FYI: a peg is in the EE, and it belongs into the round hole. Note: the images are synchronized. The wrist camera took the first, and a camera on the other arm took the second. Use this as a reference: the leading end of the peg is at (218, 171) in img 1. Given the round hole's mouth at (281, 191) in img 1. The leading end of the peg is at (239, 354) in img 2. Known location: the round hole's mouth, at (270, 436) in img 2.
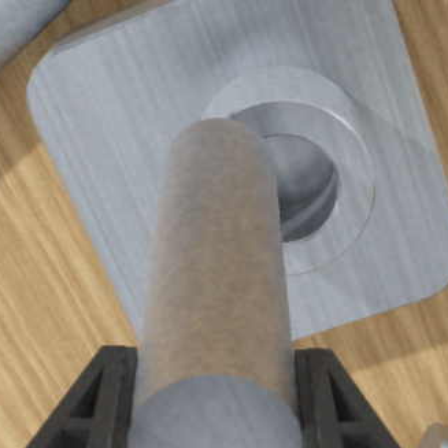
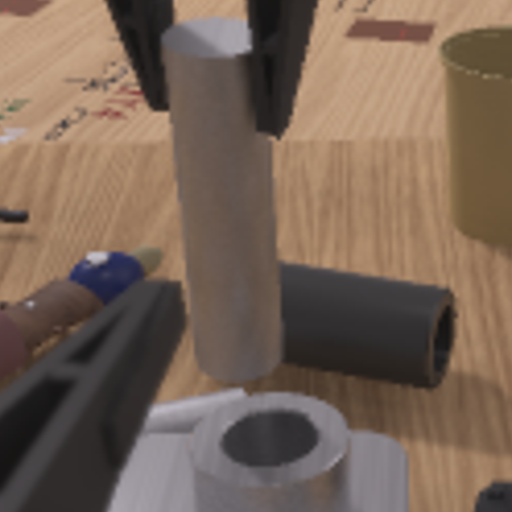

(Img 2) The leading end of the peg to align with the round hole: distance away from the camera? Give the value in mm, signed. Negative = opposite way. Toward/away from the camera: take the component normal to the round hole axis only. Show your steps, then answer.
Img 2: tip at (239, 354), round hole at (270, 436)
Img 1: tip at (218, 171), round hole at (281, 191)
Let g be the gap along the axis, d the offset away from img 2's camera, and s the offset to the right in img 2
s ≈ -4.6 mm
In img 2 it looks 16.2 mm out along the axis: 0.81 g + 0.58 d + 0.01 s = 16.2
In img 1 it looks -3.2 mm out along the axis: 0.34 g - 0.83 d - 0.43 s = -3.2
Solving: g = 12.1 mm, d = 11.2 mm
Answer: -11.2
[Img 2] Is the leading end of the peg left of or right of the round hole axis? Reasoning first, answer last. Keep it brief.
Tip at (239, 354), round hole at (270, 436)
Gap along the axis ≈ 12.0 mm
Pushed straight in, it lands at (243, 405)
Its miss has a component of 24.0 px left
Scale that way ≈ 5.24 px/mm
Offset = 24.0 / 5.24 = 4.6 mm
Answer: left
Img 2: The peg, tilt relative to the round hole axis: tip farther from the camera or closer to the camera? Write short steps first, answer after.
Tip at (239, 354)
50 mm back along its center line: (221, 124)
If it were straight, that would be at (220, 114)
The difference has a component of 8.8 px closer to the camera
At about 2.12 px/mm, that's 8.8 / 2.12 = 4.2 mm
Its back end leans asin(4.2 / 50) = 5° that way, so its tip points farther from the camera
Answer: farther
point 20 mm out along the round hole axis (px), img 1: (281, 239)
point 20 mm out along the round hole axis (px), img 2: (264, 348)
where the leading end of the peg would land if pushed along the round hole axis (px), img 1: (222, 146)
